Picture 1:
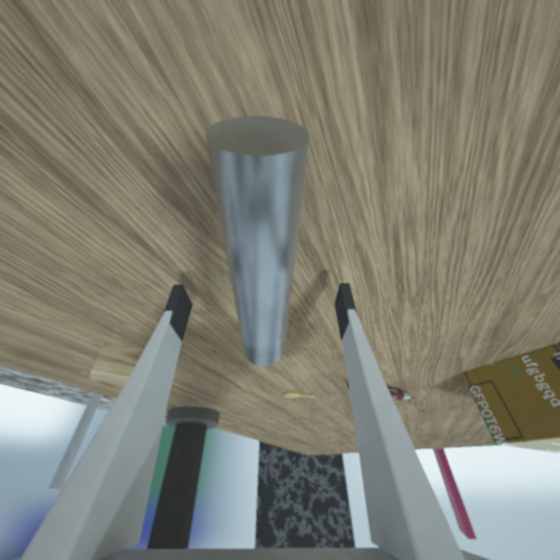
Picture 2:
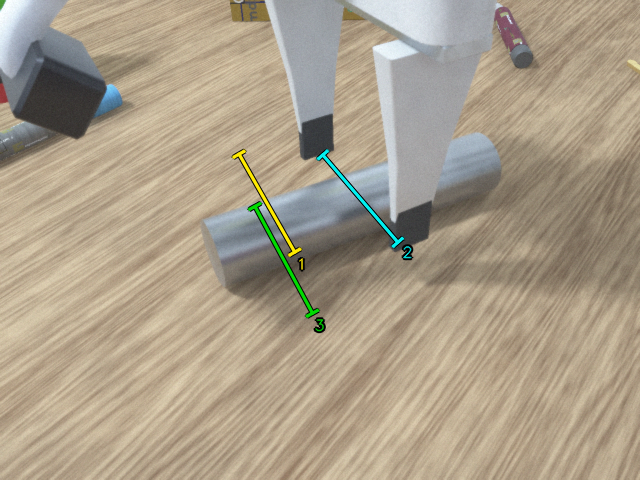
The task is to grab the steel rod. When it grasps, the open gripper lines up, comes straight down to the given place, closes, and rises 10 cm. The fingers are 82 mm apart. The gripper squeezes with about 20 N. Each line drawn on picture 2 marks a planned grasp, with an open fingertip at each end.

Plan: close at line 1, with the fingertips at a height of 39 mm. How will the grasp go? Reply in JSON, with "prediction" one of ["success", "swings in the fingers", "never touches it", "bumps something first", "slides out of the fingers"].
{"prediction": "never touches it"}
